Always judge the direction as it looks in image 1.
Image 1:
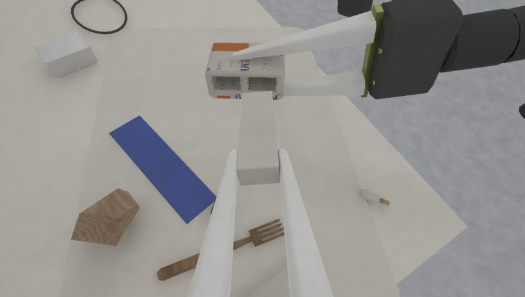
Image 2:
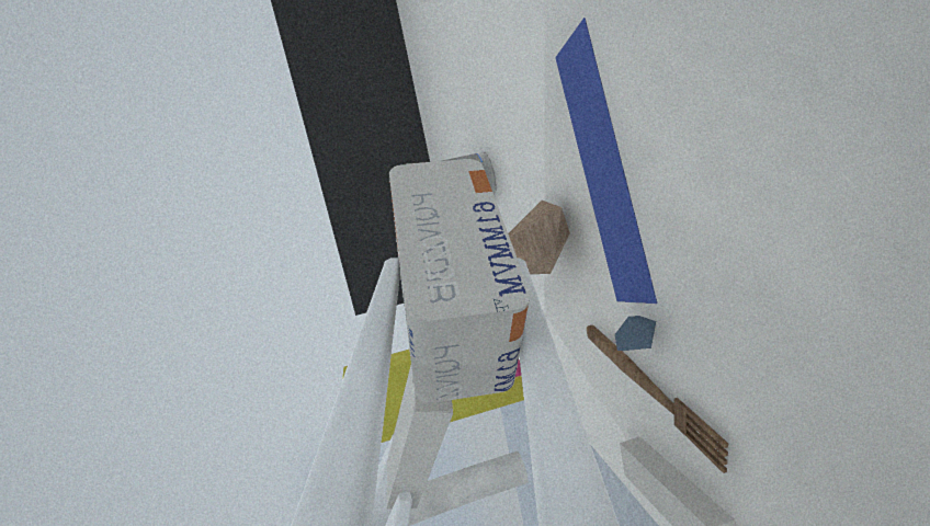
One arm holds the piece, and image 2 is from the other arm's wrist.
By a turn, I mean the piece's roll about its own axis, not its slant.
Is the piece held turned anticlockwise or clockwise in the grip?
anticlockwise
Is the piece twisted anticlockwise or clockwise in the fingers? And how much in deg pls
anticlockwise, 4.9 deg
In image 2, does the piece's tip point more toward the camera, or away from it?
toward
